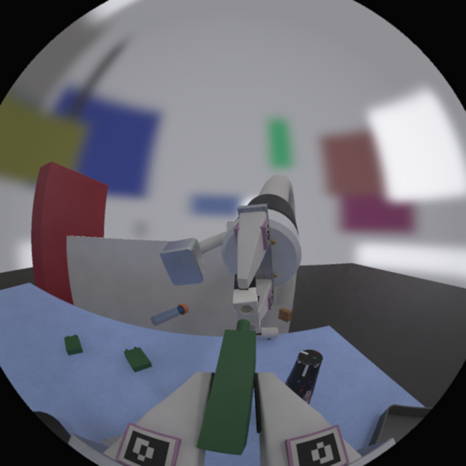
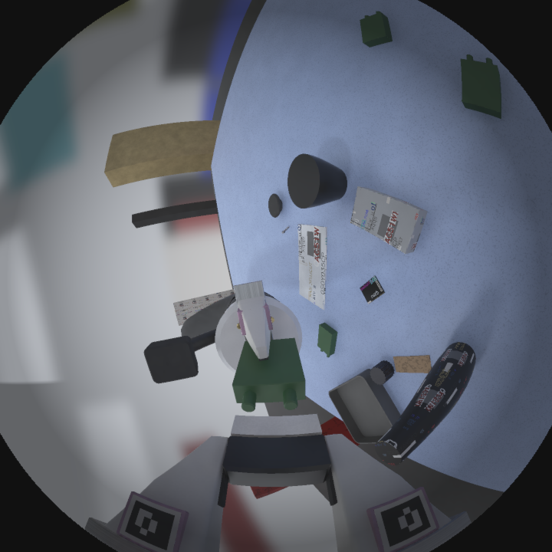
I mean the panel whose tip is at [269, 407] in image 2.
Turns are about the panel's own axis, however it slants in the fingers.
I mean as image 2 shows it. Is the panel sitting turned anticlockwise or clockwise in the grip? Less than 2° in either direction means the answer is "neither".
Clockwise
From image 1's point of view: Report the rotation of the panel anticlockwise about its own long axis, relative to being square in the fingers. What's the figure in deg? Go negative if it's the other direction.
6
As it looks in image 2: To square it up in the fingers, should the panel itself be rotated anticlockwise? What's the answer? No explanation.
Yes
